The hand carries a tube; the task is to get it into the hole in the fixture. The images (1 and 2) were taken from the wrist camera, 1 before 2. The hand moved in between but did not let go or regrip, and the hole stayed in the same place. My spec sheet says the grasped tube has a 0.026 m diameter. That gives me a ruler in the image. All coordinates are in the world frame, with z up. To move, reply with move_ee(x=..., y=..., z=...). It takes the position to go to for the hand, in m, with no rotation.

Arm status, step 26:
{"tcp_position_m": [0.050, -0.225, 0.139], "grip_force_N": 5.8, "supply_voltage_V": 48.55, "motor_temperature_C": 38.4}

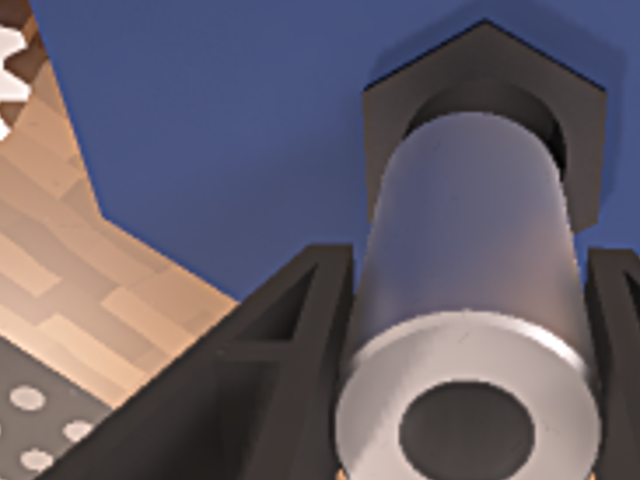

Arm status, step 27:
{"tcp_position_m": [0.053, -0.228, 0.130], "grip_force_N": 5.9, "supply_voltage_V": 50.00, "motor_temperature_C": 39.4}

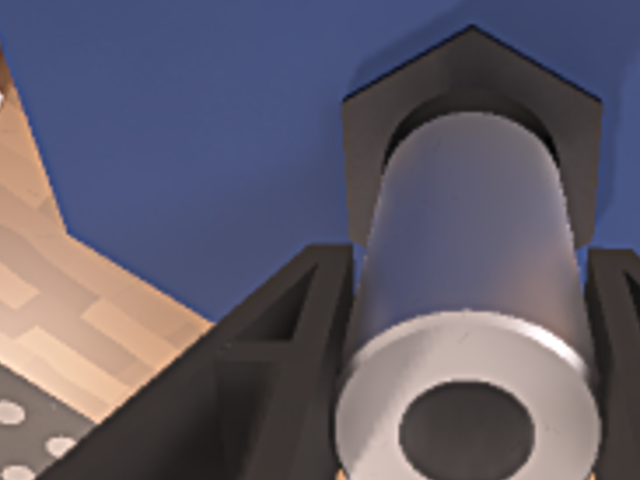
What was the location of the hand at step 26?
[0.050, -0.225, 0.139]

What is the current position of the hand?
[0.053, -0.228, 0.130]
